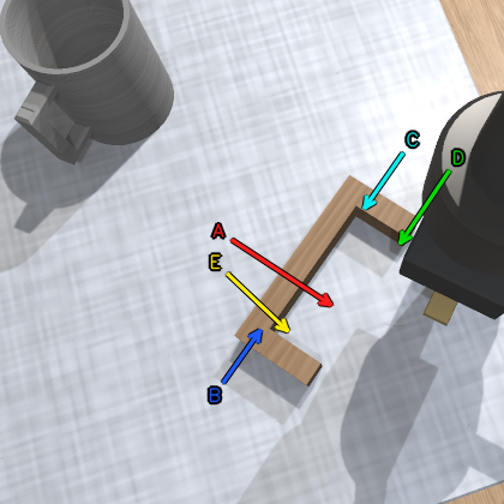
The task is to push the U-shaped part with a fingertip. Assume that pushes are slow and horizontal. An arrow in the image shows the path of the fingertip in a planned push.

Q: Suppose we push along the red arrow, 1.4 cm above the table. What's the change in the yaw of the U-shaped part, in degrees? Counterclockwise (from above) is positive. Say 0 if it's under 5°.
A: 26
